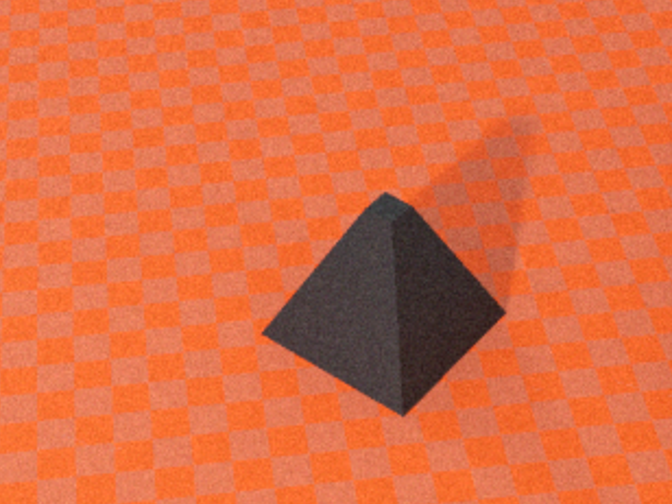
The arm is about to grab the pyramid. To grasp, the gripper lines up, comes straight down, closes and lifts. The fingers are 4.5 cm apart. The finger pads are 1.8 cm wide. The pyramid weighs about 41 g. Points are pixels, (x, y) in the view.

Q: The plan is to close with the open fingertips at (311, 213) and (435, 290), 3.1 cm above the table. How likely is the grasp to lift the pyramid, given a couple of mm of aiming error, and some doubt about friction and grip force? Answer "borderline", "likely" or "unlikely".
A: borderline
